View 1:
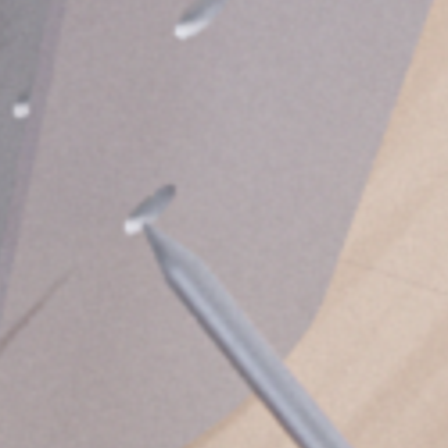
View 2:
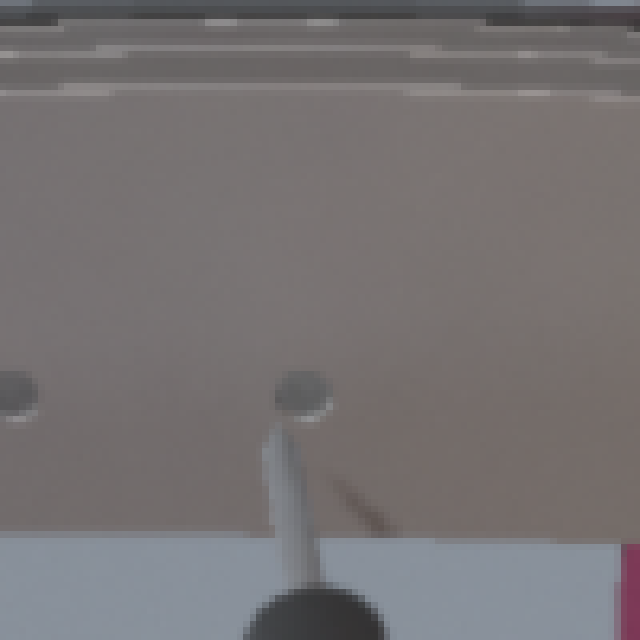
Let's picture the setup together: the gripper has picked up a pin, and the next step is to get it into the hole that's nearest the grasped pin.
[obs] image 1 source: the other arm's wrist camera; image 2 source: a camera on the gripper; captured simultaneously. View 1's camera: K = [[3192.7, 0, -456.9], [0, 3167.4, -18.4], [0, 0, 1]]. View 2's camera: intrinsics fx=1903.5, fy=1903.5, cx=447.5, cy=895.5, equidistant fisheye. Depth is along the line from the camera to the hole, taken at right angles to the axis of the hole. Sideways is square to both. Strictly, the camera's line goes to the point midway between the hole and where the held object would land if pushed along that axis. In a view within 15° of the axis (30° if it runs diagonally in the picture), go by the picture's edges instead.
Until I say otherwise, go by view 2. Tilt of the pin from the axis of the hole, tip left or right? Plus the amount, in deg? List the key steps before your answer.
Tip at x=277, y=427
30 mm back along its center line: x=303, y=580
If it were straight, that would be at x=252, y=576
The difference has a component of 51.3 px right
At about 11.52 px/mm, that's 51.3 / 11.52 = 4.5 mm
Its tail end leans asin(4.5 / 30) = 9° that way, so its tip points left
Answer: Left, 9°
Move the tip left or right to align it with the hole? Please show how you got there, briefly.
Tip at x=277, y=427, hole at x=303, y=395
Gap along the axis ≈ 1.8 mm
Pushed straight in, it lands at x=278, y=420
Its miss has a component of 21.5 px left
Scale that way ≈ 9.95 px/mm
Offset = 21.5 / 9.95 = 2.2 mm
Answer: Right
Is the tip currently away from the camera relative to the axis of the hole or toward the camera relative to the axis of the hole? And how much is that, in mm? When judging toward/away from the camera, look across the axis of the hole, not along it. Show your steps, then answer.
View 2: tip at x=277, y=427, hole at x=303, y=395
View 1: tip at x=143, y=222, hole at x=150, y=208
Let g be the gap along the axis, d the offset away from view 2's camera, and s the offset to the right in view 2
s ≈ -2.2 mm
In view 2 it looks 3.6 mm out along the axis: 0.42 g + 0.91 d + 0.01 s = 3.6
In view 1 it looks 0.5 mm out along the axis: 0.94 g - 0.2 d + 0.26 s = 0.5
Solving: g = 1.8 mm, d = 3.1 mm
Answer: Away, 3.1 mm
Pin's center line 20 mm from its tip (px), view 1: x=292, y=407
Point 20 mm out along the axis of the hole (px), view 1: x=309, y=373
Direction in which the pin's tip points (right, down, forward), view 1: [-0.55, -0.75, 0.37]
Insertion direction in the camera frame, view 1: [-0.57, -0.66, 0.49]
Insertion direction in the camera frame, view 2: [0.00, -0.64, 0.77]
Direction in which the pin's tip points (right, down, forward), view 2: [-0.15, -0.65, 0.75]
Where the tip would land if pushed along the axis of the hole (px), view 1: x=130, y=208
